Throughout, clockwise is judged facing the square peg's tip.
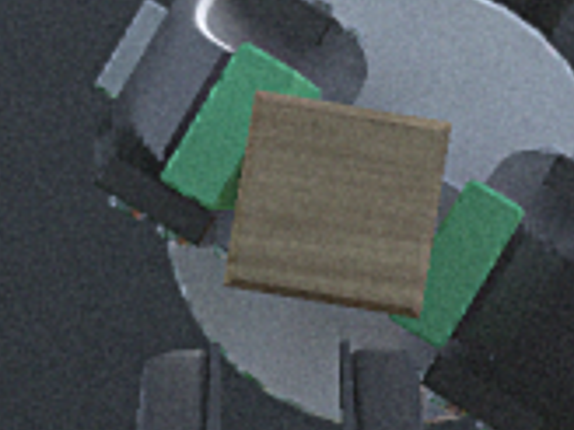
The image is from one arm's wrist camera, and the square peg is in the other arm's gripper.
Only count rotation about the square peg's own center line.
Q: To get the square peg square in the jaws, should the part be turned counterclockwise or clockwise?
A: Clockwise
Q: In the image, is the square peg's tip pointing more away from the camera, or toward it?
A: Toward
